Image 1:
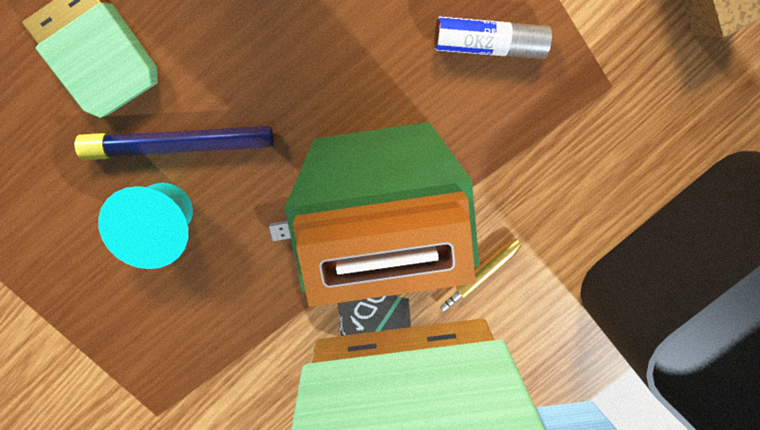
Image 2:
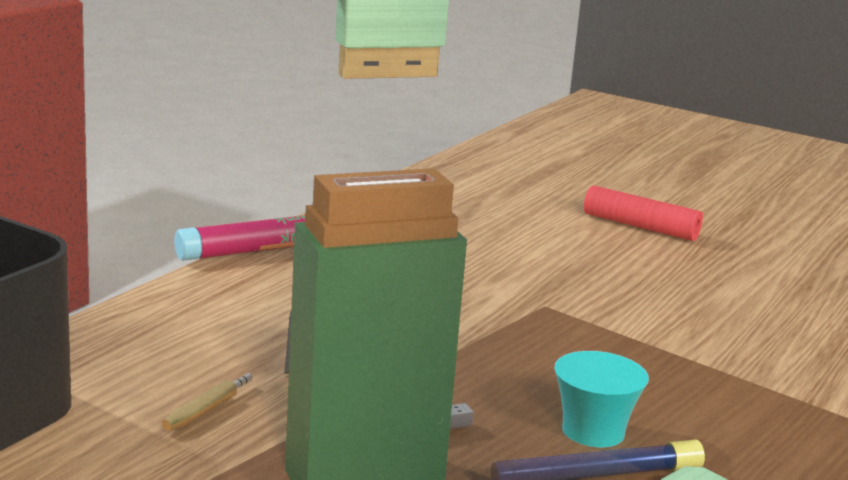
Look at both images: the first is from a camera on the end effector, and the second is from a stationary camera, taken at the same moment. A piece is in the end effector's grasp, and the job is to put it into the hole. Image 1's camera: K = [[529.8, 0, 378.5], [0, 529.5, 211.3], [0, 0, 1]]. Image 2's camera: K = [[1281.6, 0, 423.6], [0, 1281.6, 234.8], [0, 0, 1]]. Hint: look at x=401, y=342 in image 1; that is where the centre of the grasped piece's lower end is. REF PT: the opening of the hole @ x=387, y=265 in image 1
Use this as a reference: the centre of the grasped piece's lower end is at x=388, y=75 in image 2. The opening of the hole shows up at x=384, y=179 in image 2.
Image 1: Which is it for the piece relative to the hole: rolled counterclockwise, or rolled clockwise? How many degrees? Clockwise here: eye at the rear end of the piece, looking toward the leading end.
Clockwise, 1°
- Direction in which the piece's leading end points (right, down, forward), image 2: [-0.07, 0.93, 0.36]
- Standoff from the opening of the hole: 38.4 mm
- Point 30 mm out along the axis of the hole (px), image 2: x=389, y=98
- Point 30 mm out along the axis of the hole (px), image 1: x=393, y=323
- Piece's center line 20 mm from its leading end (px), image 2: x=391, y=18
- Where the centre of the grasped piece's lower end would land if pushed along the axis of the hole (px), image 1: x=391, y=262
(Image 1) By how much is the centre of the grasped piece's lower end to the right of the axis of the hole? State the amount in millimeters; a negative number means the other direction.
1.2
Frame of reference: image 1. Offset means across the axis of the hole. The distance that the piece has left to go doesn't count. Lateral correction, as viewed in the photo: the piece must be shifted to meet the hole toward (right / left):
Left
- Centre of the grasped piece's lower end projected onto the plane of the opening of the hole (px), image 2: x=381, y=180
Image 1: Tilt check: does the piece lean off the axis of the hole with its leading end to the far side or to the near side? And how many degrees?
0°
